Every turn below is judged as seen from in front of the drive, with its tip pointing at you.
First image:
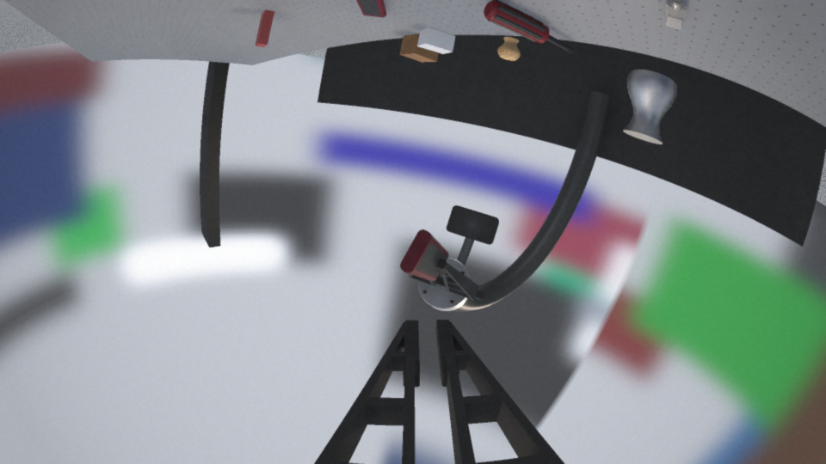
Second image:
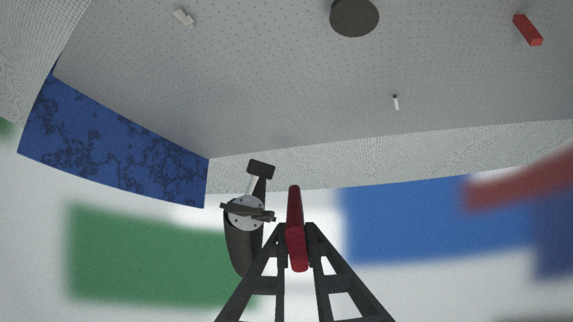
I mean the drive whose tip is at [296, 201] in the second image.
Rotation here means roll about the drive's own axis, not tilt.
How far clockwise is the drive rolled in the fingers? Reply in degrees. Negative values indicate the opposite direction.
9
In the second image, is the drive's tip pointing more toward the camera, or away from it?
Away
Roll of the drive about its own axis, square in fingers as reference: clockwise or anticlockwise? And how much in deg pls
9° clockwise
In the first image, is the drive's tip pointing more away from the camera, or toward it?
Toward
